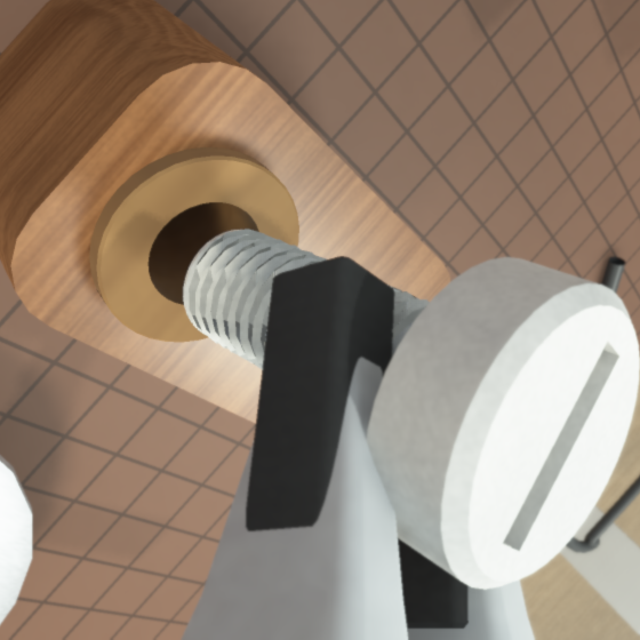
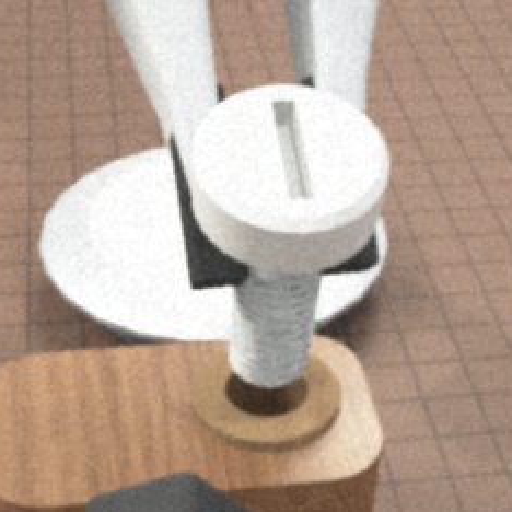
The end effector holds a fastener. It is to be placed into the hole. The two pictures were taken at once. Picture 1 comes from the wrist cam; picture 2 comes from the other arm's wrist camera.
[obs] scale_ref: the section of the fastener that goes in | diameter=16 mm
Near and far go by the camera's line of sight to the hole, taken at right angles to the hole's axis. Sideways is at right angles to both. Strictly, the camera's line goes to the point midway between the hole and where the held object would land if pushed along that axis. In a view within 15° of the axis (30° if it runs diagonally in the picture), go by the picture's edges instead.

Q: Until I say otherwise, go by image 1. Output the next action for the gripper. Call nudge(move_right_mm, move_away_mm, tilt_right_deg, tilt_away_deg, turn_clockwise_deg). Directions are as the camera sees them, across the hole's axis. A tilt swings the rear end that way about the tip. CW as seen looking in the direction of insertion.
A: nudge(-0.2, 0.3, -15, 4, 0)
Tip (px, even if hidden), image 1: (232, 283)
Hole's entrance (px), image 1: (206, 255)
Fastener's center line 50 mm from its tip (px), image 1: (533, 430)
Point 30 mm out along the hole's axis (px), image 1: (308, 376)
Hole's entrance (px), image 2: (266, 388)
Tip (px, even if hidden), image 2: (268, 355)
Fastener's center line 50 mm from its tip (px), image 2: (290, 165)
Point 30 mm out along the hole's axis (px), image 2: (269, 262)
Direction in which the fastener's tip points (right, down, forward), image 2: [-0.08, 0.46, 0.88]
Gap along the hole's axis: 8.7 mm
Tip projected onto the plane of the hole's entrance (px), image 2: (267, 389)
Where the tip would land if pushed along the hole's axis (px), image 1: (206, 253)

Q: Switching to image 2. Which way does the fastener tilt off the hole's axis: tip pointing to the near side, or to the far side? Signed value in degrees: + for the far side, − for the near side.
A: 15

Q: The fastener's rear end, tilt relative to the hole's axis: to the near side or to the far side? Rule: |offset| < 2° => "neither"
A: Near side
